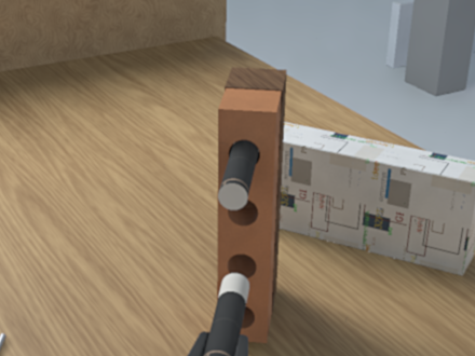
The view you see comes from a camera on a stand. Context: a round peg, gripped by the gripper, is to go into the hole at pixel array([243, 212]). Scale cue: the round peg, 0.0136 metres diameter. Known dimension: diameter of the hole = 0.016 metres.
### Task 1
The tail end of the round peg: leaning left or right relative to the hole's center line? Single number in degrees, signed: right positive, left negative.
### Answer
0
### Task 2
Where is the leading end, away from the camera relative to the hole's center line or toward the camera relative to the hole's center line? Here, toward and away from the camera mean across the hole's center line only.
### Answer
Away
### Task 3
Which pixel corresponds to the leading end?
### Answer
(235, 285)
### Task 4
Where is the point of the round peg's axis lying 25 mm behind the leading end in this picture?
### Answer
(229, 313)
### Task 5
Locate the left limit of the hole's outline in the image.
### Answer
(228, 209)
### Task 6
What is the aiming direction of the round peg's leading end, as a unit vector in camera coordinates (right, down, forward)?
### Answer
[0.14, -0.51, 0.85]
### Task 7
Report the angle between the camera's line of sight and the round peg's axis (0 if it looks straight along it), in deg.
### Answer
33 degrees
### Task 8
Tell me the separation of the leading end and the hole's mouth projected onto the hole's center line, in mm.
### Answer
43.9 mm
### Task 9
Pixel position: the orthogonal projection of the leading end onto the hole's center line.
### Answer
(232, 255)
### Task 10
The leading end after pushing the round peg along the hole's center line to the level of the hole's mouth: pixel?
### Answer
(245, 240)
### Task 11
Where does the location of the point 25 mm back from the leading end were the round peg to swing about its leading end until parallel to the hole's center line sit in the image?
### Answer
(229, 313)
